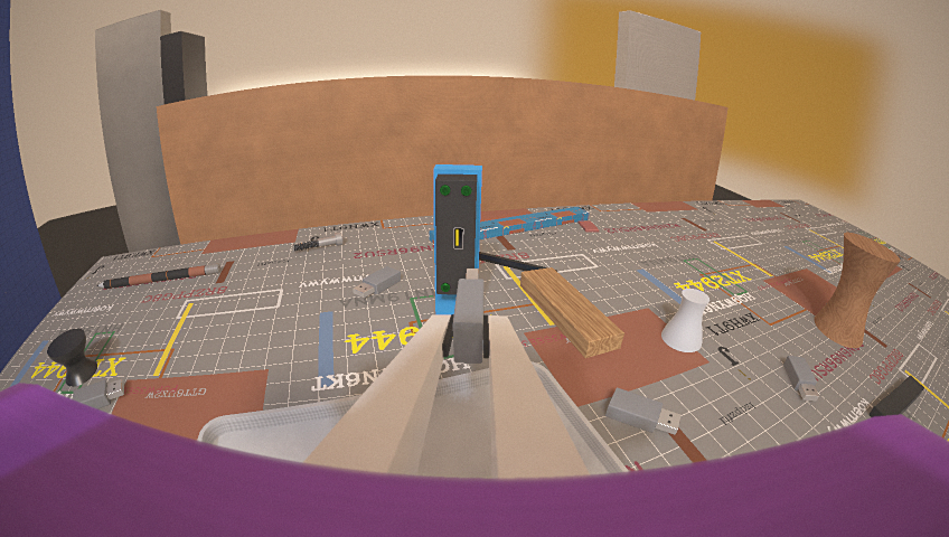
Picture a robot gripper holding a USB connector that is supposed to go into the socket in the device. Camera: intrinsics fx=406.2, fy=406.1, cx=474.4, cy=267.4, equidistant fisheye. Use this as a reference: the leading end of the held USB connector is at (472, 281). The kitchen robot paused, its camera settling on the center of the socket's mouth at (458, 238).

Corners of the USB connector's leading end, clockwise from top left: (466, 268), (478, 268), (478, 295), (467, 294)
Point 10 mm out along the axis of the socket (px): (457, 245)
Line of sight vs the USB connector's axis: 29.0°
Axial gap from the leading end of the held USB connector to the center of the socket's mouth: 72 mm
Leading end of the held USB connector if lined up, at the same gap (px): (448, 307)
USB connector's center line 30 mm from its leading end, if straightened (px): (470, 325)
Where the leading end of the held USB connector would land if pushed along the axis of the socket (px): (476, 218)

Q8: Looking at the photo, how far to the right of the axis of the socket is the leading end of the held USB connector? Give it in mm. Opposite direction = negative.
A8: +9

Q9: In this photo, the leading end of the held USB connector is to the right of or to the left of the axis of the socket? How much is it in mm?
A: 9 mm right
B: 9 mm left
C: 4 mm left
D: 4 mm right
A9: A

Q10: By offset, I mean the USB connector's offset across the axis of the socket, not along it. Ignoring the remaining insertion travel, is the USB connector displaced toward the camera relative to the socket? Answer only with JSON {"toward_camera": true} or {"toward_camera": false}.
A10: {"toward_camera": true}

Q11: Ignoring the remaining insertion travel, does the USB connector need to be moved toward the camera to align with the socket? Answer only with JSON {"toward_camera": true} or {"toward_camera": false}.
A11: {"toward_camera": false}
